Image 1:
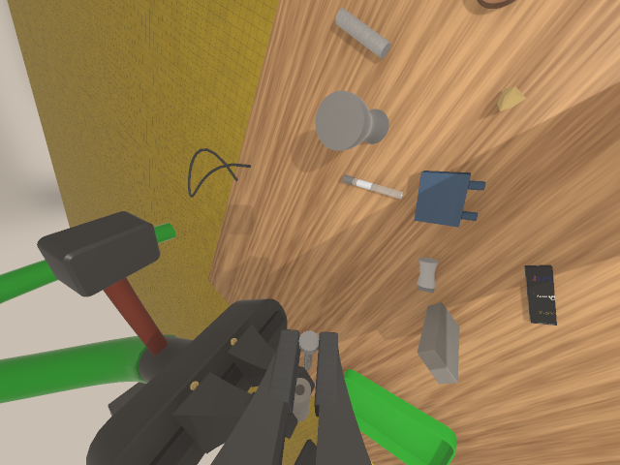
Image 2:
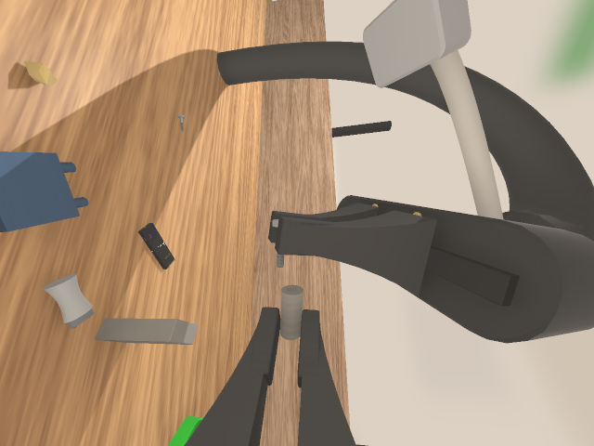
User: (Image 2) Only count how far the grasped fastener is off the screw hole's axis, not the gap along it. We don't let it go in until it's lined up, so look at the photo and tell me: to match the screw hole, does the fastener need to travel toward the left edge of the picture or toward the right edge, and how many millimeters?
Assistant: Toward the right edge, 7 mm
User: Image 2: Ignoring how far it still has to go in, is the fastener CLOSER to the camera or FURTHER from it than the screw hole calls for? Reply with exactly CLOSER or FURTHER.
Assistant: FURTHER
